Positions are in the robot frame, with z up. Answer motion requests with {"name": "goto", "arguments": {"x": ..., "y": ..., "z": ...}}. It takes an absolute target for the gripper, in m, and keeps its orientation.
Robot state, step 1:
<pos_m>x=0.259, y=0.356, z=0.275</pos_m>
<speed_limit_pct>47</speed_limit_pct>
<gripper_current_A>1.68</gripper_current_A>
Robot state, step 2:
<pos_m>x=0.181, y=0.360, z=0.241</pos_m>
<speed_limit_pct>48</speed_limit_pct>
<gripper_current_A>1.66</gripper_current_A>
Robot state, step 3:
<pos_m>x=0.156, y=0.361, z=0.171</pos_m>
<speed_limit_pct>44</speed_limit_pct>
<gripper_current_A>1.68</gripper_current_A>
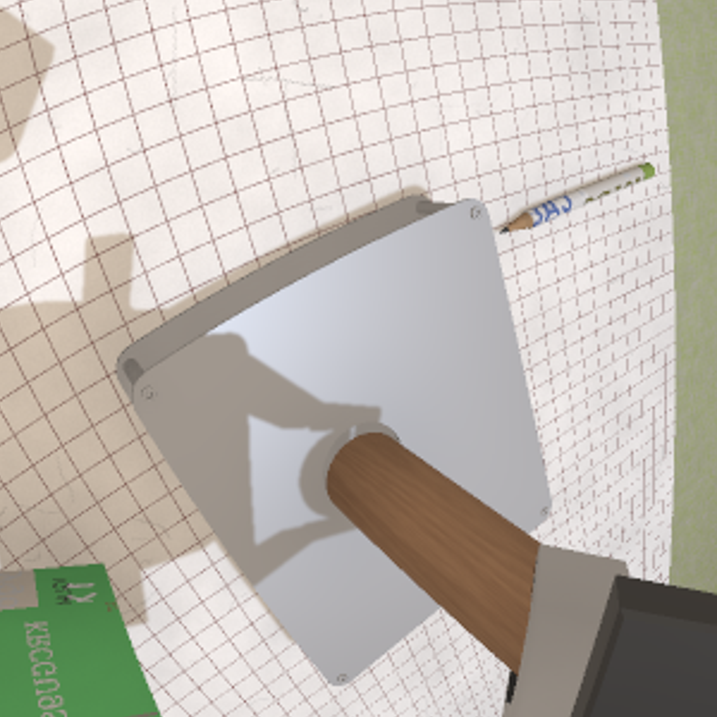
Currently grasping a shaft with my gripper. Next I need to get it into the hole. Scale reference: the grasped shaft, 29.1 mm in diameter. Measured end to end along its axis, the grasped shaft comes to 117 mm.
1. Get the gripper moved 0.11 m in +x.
{"name": "goto", "arguments": {"x": 0.266, "y": 0.361, "z": 0.171}}

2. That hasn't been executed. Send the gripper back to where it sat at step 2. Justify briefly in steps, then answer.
Now at x=0.156, y=0.361, z=0.171
Move by x=0.025, y=-0.001, z=0.070
x: 0.156 + 0.025 = 0.181
y: 0.361 - 0.001 = 0.360
z: 0.171 + 0.070 = 0.241
Answer: {"name": "goto", "arguments": {"x": 0.181, "y": 0.360, "z": 0.241}}

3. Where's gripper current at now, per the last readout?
1.68 A
